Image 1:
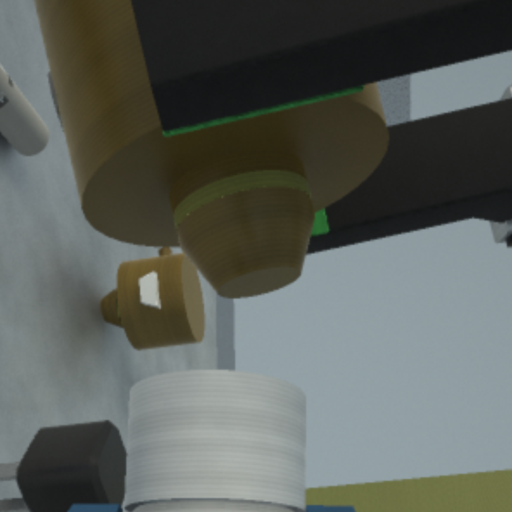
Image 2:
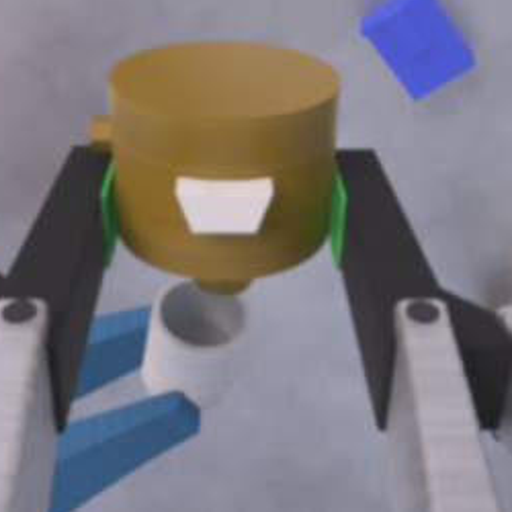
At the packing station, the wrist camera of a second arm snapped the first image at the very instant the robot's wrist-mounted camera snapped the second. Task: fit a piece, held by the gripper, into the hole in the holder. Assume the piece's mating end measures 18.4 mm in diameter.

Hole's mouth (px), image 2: (202, 312)
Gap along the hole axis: 16.5 mm
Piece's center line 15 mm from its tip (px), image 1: (234, 174)
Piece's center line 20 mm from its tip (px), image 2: (224, 193)
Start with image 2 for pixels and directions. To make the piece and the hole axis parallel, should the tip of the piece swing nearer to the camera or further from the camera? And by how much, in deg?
13 degrees further
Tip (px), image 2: (223, 280)
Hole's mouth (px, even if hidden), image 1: (218, 397)
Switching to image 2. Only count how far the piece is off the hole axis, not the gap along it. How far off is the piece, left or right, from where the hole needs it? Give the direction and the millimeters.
2.8 mm right
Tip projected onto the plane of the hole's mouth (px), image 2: (211, 330)
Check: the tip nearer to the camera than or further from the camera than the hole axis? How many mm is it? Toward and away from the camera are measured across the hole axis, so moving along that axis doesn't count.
4.6 mm nearer
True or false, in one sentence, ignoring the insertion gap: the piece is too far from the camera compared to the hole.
False, it is not too far from the camera.
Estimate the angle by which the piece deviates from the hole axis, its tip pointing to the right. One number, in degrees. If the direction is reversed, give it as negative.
+11
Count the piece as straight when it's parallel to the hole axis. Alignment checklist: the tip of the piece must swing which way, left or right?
left
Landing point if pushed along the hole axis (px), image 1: (257, 403)
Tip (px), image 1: (259, 283)
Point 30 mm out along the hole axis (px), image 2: (224, 214)
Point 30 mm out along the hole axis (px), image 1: (224, 180)
